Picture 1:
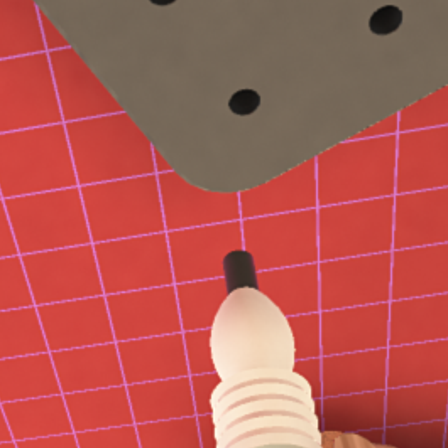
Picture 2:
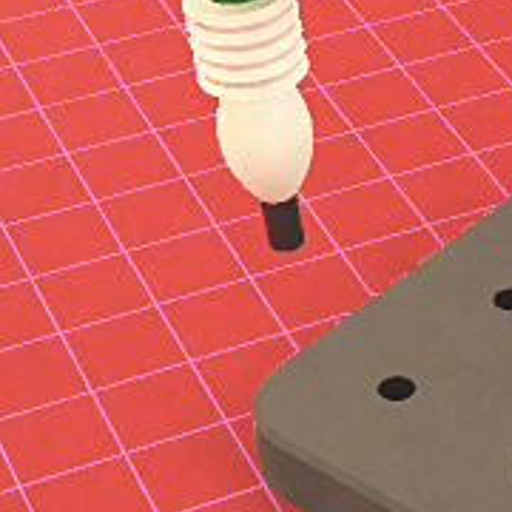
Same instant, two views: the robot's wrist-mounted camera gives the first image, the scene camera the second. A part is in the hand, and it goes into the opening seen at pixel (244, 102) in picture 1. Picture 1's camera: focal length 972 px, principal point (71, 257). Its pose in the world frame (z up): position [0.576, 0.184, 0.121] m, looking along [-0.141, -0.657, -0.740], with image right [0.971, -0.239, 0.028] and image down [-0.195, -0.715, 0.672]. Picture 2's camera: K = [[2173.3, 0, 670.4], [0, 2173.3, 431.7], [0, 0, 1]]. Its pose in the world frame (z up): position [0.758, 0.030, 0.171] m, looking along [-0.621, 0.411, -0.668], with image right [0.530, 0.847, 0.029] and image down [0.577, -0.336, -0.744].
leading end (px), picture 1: (237, 260)
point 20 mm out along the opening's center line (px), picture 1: (271, 193)
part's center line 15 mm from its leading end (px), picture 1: (253, 352)
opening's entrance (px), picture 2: (396, 388)
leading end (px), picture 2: (286, 241)
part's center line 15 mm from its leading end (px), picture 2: (263, 124)
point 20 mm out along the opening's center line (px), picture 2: (386, 247)
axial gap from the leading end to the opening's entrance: 20.7 mm
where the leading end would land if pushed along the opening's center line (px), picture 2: (303, 388)
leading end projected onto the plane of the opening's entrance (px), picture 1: (215, 162)

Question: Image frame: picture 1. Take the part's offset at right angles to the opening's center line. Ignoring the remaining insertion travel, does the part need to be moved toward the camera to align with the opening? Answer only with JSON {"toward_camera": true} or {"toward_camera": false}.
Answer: {"toward_camera": true}

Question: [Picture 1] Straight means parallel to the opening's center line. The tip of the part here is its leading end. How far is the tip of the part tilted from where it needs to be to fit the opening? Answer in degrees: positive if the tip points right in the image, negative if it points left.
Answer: +3°

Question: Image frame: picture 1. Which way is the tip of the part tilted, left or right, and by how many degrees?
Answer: Right, 3 degrees

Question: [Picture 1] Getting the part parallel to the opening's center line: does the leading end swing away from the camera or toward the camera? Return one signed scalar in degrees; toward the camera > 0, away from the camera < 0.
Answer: -3

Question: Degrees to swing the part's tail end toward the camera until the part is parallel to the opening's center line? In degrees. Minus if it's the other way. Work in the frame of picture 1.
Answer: 3
